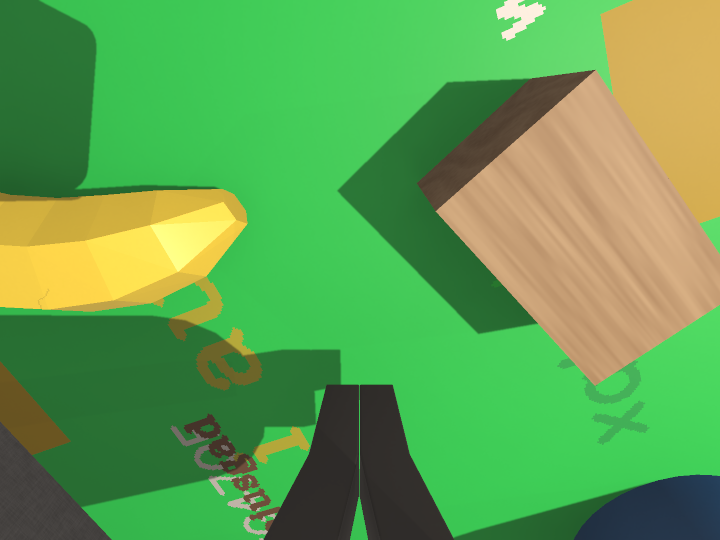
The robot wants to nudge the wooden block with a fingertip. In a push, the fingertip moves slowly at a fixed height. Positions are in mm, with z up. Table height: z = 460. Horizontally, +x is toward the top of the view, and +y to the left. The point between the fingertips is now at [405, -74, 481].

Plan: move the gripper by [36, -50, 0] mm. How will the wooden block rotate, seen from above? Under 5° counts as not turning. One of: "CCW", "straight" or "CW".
CCW

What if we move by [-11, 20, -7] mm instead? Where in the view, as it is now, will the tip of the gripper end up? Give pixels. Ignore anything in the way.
[294, 416]

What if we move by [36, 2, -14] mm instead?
[350, 265]

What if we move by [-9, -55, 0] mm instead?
[555, 430]

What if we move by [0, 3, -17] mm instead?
[351, 367]

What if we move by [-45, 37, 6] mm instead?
[237, 536]
